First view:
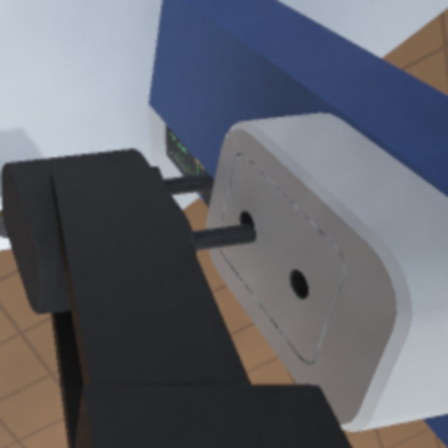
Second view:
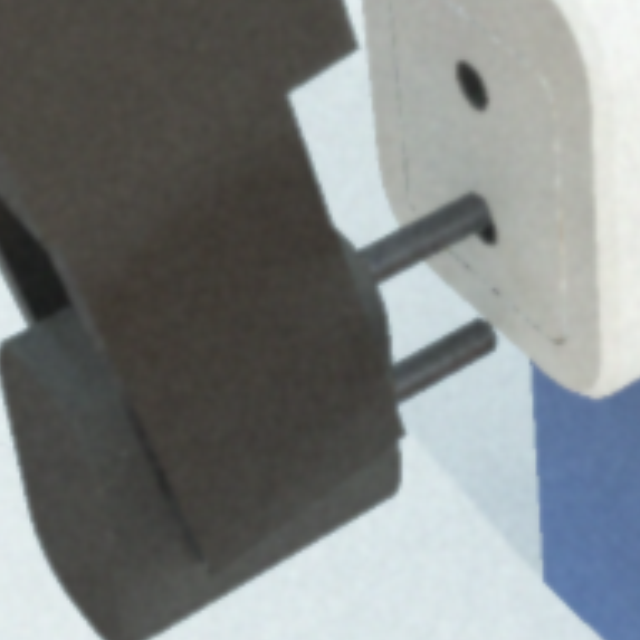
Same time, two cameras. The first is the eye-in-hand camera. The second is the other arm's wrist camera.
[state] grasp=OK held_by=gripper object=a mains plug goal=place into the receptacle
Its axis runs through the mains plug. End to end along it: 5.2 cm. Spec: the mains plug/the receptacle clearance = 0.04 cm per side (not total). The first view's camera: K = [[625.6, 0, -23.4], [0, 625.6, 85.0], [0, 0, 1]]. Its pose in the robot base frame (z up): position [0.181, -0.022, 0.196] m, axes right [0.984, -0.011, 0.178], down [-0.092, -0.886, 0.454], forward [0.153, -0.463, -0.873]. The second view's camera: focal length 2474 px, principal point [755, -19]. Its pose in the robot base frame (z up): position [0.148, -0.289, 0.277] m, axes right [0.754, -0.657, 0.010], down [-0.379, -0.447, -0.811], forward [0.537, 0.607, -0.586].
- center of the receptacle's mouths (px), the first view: [271, 252]
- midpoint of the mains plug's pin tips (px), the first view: [230, 205]
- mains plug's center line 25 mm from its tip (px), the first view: [131, 218]
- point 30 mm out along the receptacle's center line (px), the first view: [140, 271]
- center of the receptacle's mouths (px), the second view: [476, 155]
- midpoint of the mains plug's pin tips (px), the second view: [485, 271]
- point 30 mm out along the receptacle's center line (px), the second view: [234, 279]
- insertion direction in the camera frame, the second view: [0.75, -0.38, 0.54]
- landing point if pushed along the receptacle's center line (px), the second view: [486, 270]
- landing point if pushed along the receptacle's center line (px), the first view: [230, 205]
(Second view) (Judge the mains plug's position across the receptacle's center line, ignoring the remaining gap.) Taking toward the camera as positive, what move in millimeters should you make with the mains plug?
11.6 mm
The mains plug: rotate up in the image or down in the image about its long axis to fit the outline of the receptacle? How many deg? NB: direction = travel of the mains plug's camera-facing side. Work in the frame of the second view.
1 deg up
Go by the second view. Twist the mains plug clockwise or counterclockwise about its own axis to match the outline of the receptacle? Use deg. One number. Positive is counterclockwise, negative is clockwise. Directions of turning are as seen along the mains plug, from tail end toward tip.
1
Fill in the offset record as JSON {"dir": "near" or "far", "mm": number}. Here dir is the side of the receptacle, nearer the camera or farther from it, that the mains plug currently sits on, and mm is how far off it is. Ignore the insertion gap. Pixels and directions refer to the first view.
{"dir": "far", "mm": 12.0}
